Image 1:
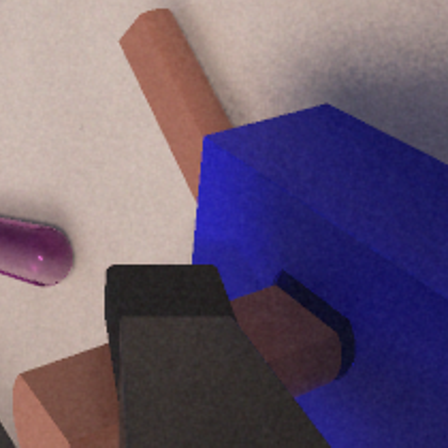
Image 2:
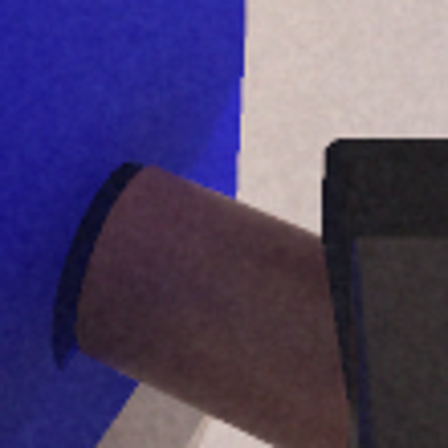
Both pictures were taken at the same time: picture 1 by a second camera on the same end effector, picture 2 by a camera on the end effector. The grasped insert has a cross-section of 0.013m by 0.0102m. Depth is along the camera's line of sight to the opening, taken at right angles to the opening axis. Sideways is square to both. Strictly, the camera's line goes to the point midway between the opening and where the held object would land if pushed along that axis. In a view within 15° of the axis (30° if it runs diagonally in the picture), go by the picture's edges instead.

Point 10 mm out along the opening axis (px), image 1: (254, 345)
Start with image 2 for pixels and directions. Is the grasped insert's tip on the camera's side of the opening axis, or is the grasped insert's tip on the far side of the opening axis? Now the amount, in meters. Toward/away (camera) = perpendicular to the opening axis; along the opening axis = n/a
Camera's side, 0.0008 m
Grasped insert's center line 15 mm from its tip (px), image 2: (323, 350)
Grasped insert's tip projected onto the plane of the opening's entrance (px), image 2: (104, 252)
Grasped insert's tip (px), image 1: (301, 332)
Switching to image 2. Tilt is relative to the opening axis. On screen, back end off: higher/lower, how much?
Lower, 2°
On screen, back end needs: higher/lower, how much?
Higher, 2°
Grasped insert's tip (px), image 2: (123, 259)
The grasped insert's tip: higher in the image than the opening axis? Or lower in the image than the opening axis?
Higher
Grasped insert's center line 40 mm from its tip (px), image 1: (43, 433)
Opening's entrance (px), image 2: (104, 265)
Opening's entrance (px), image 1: (310, 321)
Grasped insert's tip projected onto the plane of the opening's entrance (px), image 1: (309, 328)
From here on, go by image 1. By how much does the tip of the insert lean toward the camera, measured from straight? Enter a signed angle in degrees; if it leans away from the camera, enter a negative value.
-2°
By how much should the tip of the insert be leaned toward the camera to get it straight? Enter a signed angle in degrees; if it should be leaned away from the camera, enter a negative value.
2°
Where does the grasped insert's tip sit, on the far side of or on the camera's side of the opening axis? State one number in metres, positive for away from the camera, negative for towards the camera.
0.0009
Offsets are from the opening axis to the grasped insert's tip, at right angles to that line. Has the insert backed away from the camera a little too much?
Yes
